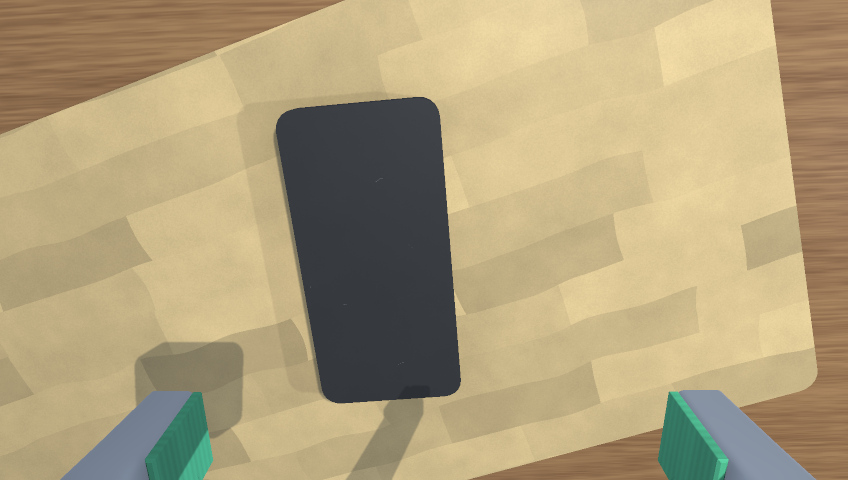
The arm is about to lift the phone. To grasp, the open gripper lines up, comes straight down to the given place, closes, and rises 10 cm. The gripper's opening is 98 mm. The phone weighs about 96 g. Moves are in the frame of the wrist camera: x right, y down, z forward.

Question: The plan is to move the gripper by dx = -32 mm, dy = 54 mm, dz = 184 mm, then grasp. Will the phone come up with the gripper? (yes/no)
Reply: no
